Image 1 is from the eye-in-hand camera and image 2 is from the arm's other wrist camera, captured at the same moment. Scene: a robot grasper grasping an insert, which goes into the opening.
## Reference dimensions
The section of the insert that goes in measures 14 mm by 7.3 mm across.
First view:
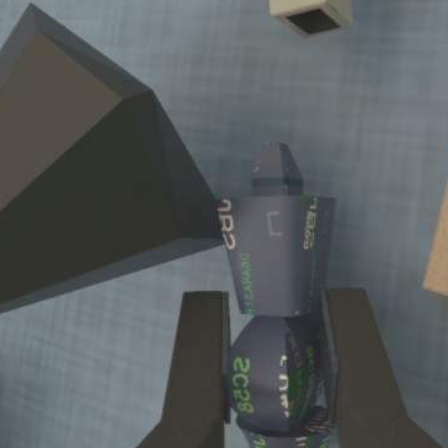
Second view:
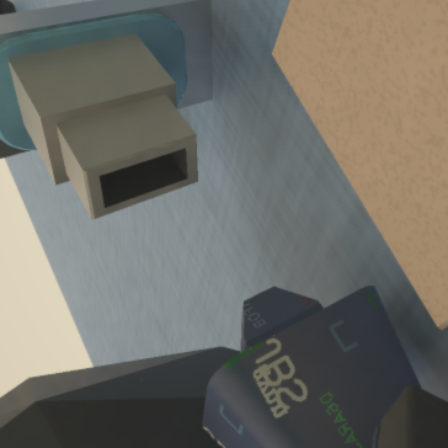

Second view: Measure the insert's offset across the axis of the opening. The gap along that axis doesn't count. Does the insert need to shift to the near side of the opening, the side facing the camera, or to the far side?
near
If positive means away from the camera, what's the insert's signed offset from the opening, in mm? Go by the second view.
+17 mm
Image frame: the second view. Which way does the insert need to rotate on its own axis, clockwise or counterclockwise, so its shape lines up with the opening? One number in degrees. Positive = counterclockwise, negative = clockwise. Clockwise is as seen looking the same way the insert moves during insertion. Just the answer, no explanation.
+4
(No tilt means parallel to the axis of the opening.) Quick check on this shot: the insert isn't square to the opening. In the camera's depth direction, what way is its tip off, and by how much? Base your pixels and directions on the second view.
Toward the camera, 3°
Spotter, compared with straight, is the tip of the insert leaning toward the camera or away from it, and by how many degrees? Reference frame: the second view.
Toward the camera, 3°
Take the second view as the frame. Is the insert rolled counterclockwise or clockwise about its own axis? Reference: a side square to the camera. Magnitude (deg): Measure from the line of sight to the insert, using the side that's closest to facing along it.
23 deg clockwise
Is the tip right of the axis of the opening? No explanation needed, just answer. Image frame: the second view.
Yes
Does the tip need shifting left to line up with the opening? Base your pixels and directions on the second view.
Yes
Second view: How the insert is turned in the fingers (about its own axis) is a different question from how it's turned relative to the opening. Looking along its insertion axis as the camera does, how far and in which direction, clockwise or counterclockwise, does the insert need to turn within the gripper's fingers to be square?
It needs to turn 22° clockwise in the fingers.
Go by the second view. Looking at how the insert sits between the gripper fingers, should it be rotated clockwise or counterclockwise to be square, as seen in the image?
Clockwise
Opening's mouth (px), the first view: [313, 22]
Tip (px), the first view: [276, 143]
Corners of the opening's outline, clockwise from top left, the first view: [284, 16], [319, 8], [341, 27], [308, 34]
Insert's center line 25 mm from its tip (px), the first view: [281, 255]
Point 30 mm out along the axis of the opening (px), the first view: [329, 162]
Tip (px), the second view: [258, 298]
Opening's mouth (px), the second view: [146, 177]
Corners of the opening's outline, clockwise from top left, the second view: [99, 175], [185, 147], [187, 178], [104, 208]
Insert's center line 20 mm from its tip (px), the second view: [319, 390]
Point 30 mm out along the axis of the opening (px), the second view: [226, 300]
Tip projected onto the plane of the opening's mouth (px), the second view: [200, 215]
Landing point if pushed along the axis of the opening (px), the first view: [267, 47]
